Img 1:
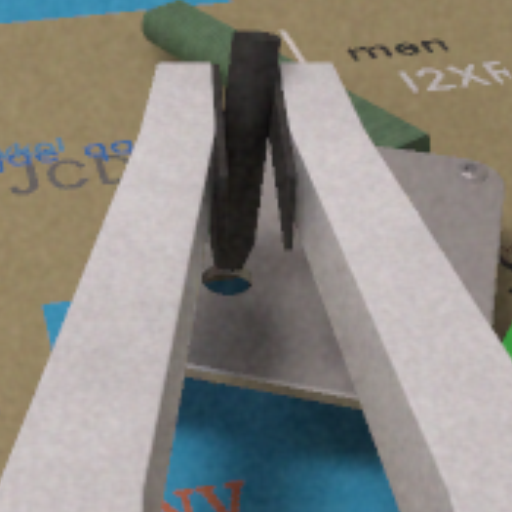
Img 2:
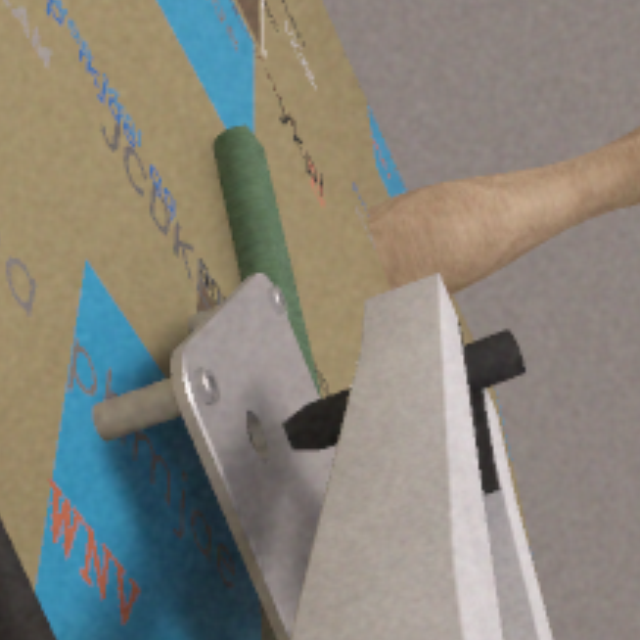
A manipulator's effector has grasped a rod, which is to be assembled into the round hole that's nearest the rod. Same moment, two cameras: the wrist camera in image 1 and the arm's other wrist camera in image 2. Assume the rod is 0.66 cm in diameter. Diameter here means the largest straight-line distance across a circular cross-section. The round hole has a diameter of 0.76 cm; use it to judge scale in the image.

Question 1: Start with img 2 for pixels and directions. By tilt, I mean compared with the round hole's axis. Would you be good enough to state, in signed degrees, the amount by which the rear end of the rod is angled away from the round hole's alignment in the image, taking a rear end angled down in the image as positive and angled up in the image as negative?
-2°

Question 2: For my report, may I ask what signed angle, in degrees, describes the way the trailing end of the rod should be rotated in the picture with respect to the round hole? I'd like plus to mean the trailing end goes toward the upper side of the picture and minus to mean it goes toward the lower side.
-2°

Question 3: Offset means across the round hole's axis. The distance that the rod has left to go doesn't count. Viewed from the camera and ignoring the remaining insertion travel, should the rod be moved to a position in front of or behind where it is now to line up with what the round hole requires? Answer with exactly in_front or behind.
behind

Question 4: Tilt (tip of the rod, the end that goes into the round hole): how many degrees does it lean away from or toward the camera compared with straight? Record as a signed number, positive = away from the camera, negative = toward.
-16°

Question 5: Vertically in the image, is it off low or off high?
Low

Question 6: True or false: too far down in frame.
True

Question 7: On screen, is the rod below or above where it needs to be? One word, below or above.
below
